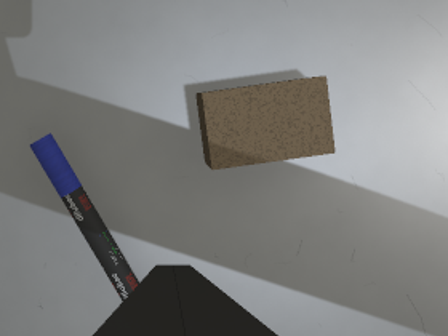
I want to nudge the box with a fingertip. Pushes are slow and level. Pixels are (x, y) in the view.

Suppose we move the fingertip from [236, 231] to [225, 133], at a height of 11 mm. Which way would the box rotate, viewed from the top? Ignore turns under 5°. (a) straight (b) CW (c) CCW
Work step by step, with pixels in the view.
In the view, it goes mostly up.
The center of mass is at [261, 121].
The push's line passes left of the center of mass.
Pushing up, left of the center of mass, turns it clockwise.
Answer: b
